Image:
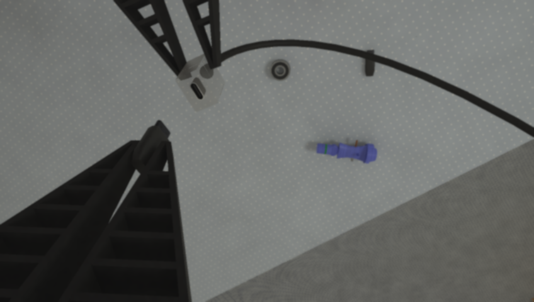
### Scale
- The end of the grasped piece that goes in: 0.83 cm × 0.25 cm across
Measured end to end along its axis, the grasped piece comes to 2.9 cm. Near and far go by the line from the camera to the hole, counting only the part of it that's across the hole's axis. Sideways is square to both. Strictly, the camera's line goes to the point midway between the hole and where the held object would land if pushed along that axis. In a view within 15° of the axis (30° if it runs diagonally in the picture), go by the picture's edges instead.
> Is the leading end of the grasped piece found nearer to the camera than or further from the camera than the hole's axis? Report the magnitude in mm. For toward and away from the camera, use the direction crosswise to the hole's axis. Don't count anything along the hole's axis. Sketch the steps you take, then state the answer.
Tip at (163, 127), hole at (196, 91)
Gap along the axis ≈ 21.2 mm
Pushed straight in, it lands at (176, 105)
Its miss has a component of 22.0 px further from the camera
Scale that way ≈ 1.82 px/mm
Offset = 22.0 / 1.82 = 12.1 mm
Answer: Further, 12.1 mm
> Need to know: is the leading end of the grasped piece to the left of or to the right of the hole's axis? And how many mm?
Left, 5.3 mm
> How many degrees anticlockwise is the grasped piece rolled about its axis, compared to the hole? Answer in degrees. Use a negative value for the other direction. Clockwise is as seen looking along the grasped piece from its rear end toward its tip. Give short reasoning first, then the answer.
Across its tip, its midline runs from (158, 120) to (169, 134)
Matched to the hole, that would run from (158, 119) to (169, 134)
So it's rolled about 2° anticlockwise
Answer: 2
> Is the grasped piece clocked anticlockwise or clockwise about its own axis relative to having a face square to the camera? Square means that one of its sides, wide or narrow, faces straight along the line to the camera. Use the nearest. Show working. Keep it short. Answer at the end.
Across its tip, its midline runs from (158, 120) to (169, 134)
Square to the camera, that would run from (155, 122) to (172, 132)
So it's rolled about 29° clockwise
Answer: Clockwise
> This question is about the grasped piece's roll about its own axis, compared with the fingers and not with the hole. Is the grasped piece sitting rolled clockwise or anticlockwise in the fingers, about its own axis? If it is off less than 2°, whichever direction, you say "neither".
Anticlockwise
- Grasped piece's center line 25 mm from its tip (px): (144, 160)
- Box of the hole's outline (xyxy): [190, 83, 203, 99]
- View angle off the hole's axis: 28°
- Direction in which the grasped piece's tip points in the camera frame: [0.05, -0.56, 0.83]
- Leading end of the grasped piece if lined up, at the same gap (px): (186, 112)
